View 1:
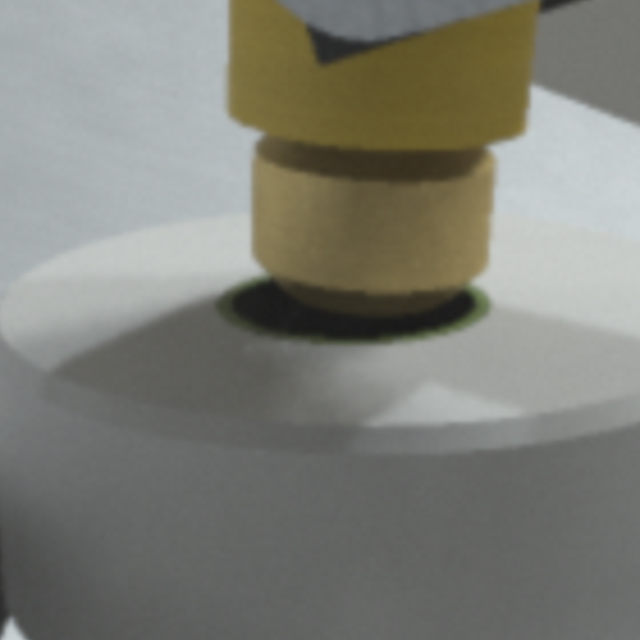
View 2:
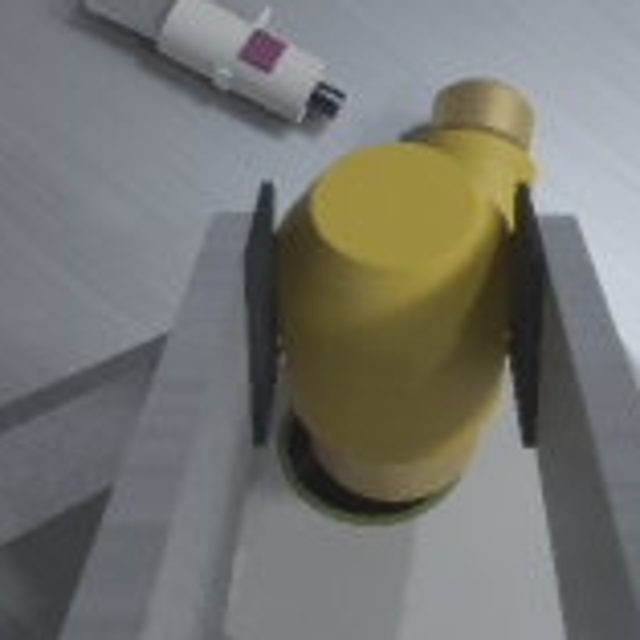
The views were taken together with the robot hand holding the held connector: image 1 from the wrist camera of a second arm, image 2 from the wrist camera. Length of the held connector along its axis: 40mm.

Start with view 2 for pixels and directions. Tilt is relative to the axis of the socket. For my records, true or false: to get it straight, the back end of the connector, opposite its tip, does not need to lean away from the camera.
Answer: False

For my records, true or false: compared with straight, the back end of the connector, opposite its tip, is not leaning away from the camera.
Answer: True

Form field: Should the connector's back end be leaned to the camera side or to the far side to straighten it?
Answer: The back end should be leaned 3.7° to the far side.

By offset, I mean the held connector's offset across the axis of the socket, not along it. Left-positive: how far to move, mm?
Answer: 2.4 mm
